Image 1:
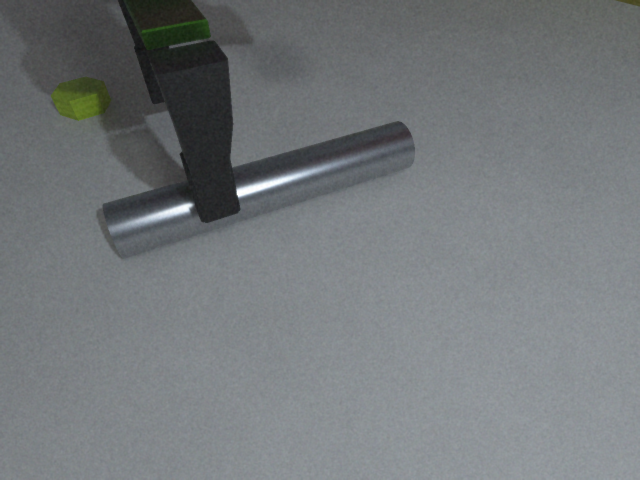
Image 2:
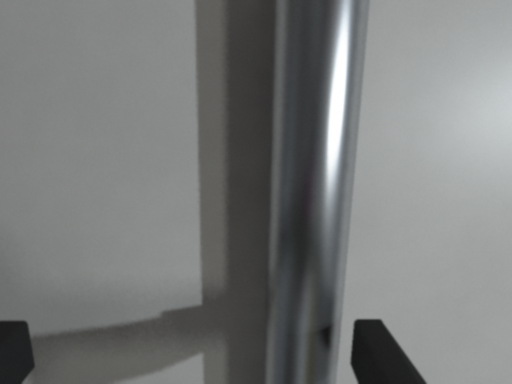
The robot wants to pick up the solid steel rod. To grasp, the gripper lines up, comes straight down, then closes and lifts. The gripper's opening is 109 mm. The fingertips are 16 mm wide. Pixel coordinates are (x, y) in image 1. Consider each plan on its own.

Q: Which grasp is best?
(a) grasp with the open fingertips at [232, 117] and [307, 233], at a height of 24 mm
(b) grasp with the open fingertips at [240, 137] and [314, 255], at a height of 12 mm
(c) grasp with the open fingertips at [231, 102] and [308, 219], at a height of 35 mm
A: (b)

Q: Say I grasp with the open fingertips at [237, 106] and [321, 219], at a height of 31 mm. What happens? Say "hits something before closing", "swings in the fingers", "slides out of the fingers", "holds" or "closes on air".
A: closes on air

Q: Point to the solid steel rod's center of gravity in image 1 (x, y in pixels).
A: [271, 184]

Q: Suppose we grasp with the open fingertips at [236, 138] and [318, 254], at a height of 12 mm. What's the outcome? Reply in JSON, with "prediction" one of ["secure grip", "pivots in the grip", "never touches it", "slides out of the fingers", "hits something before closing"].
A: {"prediction": "secure grip"}

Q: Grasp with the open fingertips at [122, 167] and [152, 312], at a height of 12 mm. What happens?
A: It swings in the fingers, since they grip too far from its center of mass.

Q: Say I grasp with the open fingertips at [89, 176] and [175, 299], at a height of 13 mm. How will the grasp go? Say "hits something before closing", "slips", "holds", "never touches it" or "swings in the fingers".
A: swings in the fingers

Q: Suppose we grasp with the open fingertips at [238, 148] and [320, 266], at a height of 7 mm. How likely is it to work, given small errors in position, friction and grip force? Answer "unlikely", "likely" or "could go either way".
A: likely

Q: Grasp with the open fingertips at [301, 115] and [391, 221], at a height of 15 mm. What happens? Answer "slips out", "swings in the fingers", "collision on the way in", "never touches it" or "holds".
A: swings in the fingers
